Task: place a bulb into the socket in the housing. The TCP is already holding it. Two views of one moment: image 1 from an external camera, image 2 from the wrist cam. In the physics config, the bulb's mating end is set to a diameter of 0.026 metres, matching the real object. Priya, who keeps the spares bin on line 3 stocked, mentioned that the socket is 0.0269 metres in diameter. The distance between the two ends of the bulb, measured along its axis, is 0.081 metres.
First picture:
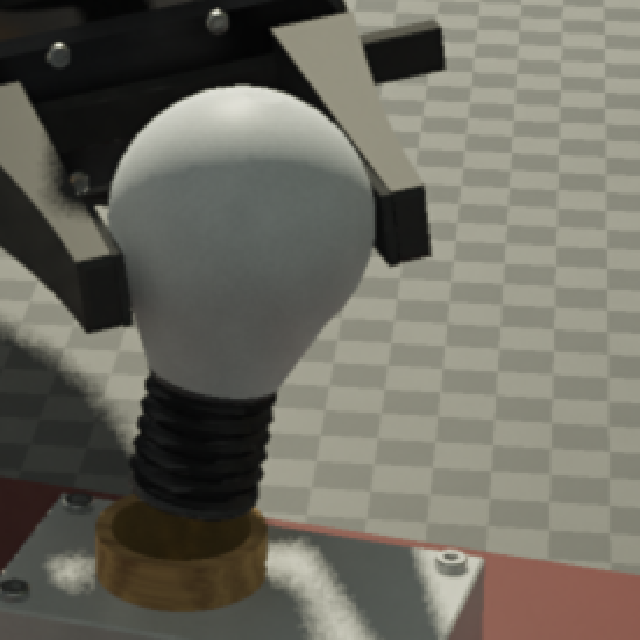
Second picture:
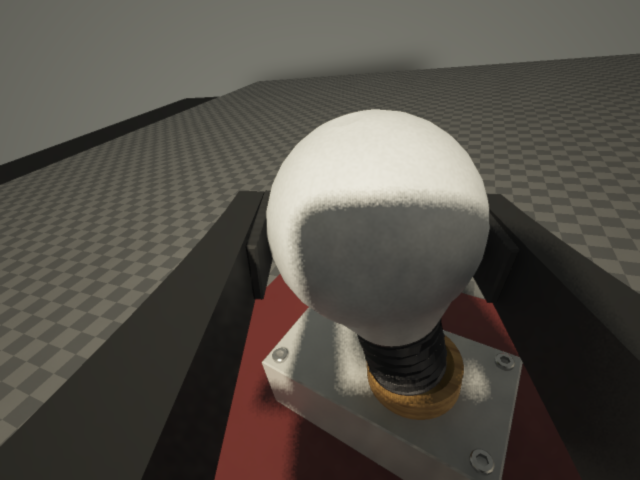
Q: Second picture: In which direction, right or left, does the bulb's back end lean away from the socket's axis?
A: Left
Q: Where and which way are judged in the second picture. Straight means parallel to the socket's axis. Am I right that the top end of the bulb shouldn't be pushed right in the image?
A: No
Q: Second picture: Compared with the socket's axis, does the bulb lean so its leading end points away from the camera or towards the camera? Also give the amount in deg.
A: Away, 2 degrees
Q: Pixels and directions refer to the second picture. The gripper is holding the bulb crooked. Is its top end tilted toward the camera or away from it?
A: toward
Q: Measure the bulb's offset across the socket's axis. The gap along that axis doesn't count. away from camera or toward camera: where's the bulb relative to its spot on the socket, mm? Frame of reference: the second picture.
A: toward camera, 4 mm
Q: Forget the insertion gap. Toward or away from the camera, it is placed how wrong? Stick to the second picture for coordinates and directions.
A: Too much toward the camera
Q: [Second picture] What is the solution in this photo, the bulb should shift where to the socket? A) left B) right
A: B
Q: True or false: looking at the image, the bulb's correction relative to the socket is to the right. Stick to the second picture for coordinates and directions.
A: True
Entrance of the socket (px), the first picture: (181, 526)
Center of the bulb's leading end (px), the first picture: (192, 493)
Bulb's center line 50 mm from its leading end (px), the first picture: (235, 252)
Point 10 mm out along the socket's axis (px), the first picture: (181, 479)
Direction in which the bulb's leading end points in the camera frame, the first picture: [-0.15, 0.95, 0.28]
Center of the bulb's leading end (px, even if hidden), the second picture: (406, 360)
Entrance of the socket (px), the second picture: (413, 358)
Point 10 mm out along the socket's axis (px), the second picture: (414, 340)
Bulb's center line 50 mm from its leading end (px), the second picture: (377, 242)
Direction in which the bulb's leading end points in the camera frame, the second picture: [0.29, 0.79, 0.54]
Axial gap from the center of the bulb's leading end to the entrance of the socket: 5 mm
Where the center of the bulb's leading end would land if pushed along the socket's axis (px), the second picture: (406, 369)
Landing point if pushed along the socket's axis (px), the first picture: (192, 515)
